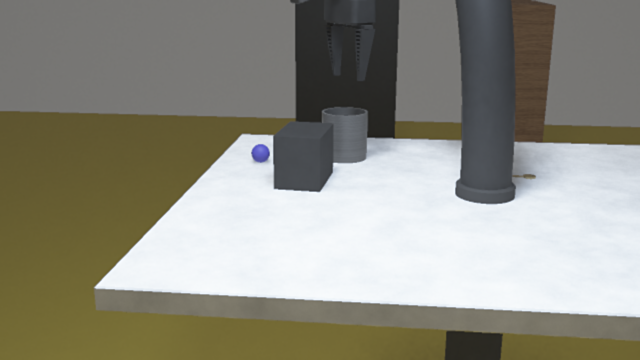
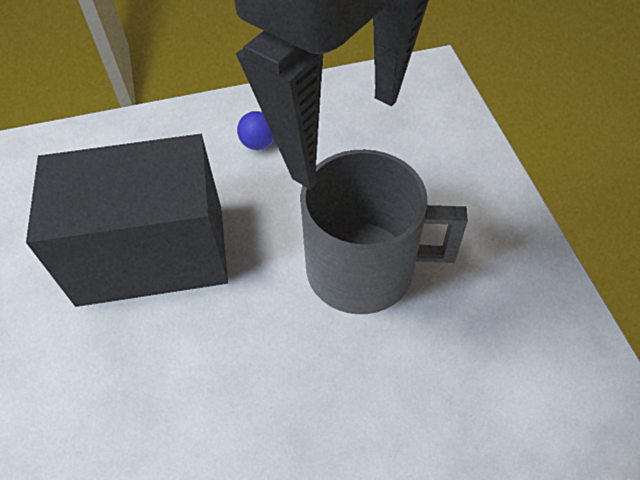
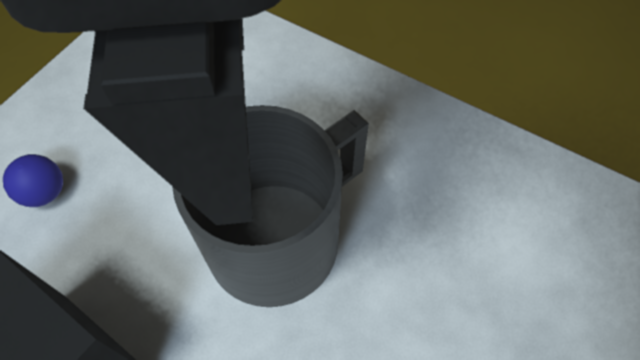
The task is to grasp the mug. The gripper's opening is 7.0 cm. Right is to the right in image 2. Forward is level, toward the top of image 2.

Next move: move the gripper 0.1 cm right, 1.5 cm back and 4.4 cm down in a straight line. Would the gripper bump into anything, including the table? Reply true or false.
false
